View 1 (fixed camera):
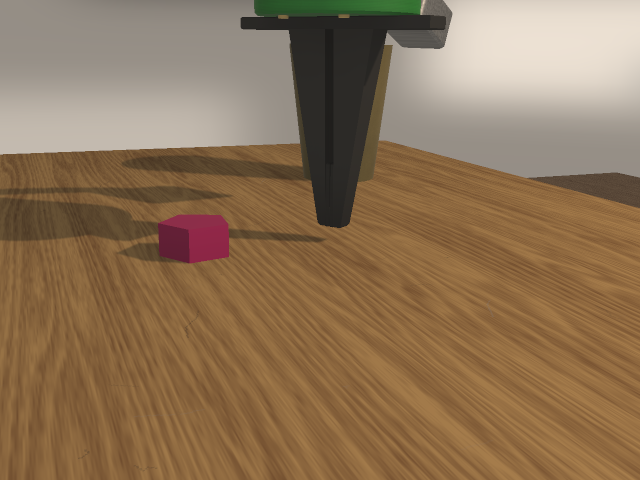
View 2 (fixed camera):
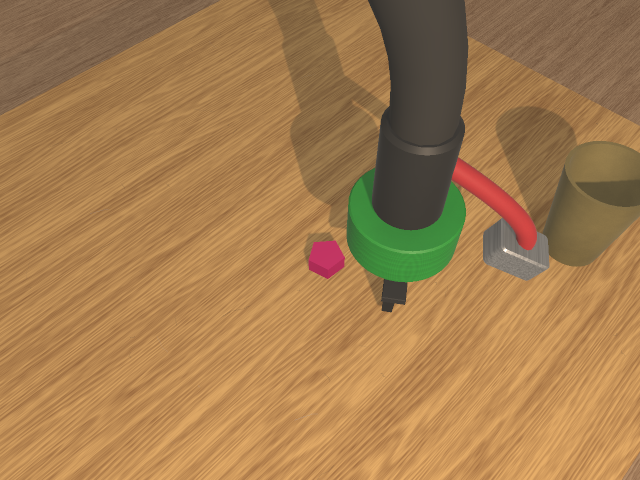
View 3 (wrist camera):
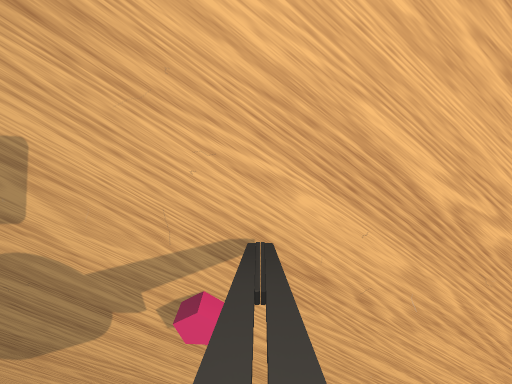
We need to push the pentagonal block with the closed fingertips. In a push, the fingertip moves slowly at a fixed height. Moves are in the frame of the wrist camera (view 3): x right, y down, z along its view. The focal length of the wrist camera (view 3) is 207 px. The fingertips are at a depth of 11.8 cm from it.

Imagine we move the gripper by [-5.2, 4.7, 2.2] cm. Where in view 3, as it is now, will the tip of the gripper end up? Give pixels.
[182, 308]

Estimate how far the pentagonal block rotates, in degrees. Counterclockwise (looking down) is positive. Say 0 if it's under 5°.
37
